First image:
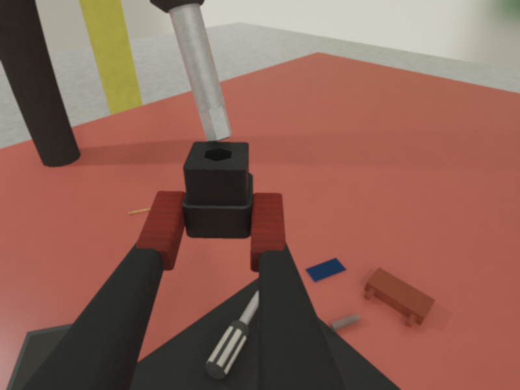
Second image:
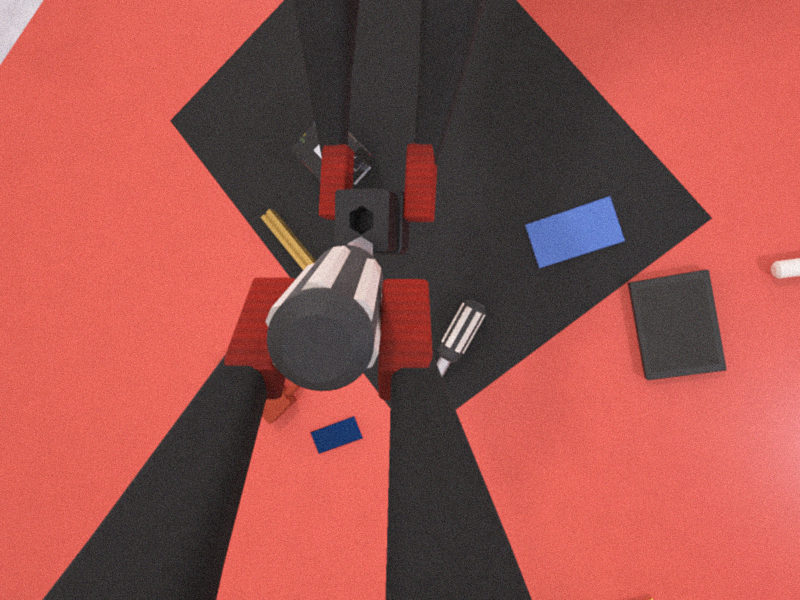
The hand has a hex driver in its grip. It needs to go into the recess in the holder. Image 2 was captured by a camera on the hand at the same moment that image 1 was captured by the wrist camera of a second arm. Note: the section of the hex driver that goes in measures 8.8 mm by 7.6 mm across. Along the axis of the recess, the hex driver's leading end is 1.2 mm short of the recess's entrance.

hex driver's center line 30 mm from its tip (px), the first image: x=192, y=37
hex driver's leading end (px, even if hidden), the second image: x=360, y=250
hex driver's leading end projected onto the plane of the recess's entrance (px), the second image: x=361, y=249

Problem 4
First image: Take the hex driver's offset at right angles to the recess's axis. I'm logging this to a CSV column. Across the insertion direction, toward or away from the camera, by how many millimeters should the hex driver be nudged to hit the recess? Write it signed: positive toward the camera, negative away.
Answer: 9.3

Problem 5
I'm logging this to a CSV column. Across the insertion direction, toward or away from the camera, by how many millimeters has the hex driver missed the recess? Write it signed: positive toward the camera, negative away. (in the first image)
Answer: -9.3
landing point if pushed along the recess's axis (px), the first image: x=220, y=141
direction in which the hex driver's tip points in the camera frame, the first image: [0.22, 0.90, 0.39]

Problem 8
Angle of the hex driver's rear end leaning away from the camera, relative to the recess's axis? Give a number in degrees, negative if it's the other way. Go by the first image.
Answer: 11
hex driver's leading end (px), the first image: x=219, y=138

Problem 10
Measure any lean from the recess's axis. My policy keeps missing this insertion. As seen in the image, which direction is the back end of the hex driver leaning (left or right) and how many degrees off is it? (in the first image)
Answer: Left, 12 degrees
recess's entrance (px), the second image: x=361, y=220
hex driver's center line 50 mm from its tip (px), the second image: x=343, y=290
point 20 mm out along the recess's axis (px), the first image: x=214, y=86
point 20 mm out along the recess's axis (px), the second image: x=339, y=217
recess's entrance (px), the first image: x=218, y=154

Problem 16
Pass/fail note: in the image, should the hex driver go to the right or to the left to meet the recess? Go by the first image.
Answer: To the left

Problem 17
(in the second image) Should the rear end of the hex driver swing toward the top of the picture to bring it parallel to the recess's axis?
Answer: yes
